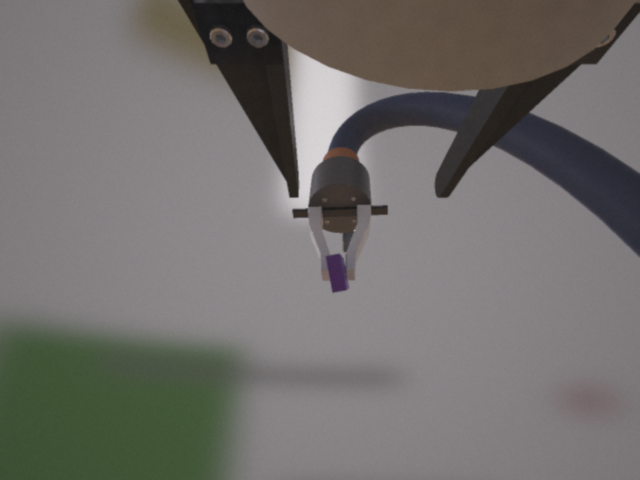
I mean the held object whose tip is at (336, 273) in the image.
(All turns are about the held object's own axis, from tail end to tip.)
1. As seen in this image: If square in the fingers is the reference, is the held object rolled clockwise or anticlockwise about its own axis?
Anticlockwise
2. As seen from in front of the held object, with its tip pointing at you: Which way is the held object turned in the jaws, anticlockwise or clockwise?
Anticlockwise
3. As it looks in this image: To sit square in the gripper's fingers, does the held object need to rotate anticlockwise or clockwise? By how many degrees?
Clockwise, 9 degrees
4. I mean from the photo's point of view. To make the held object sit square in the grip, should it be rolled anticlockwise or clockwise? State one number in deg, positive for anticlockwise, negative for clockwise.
-9
